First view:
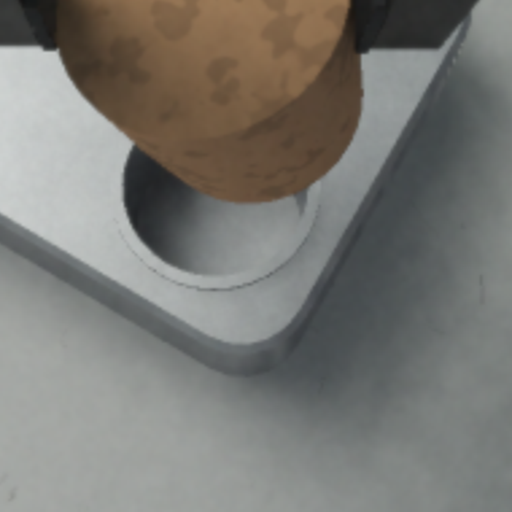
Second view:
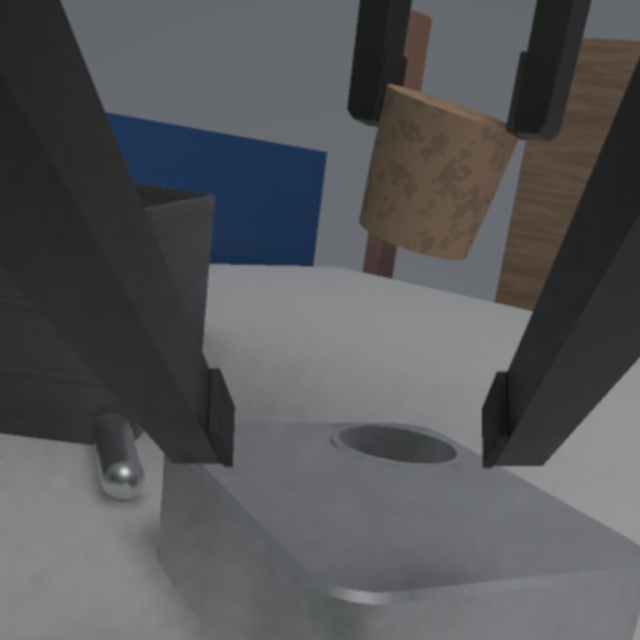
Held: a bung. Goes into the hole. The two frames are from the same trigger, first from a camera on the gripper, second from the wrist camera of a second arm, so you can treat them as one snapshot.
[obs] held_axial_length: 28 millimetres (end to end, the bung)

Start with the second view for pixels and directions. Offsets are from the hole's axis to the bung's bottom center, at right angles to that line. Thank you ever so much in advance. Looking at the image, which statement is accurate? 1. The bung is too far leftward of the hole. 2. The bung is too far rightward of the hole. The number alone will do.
1
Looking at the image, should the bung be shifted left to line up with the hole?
No
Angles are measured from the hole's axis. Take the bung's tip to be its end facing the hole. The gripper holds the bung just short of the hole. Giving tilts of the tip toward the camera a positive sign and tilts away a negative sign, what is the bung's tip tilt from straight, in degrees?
-8°
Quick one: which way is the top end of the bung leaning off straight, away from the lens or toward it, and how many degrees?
Toward the lens, 8°
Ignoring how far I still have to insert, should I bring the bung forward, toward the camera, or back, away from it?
I should bring it forward.
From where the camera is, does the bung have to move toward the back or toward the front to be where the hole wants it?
front
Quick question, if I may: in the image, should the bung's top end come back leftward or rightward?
It should come back 9° leftward.
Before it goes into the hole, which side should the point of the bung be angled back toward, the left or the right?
It should be angled back toward the right.
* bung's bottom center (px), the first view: (255, 100)
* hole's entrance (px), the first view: (214, 184)
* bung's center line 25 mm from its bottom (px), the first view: (204, 8)
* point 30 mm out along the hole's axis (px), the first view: (209, 124)
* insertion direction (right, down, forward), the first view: [0.02, 0.30, 0.95]
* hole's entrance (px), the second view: (398, 443)
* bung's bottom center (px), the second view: (412, 238)
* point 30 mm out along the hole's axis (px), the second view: (419, 317)
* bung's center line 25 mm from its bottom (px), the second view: (450, 122)
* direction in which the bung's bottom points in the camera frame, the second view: [-0.29, 0.83, 0.48]
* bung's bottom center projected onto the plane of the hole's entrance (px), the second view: (381, 435)
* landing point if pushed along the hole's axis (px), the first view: (253, 198)
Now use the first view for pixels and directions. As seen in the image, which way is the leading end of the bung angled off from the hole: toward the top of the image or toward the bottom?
bottom
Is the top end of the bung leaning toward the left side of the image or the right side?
Left side
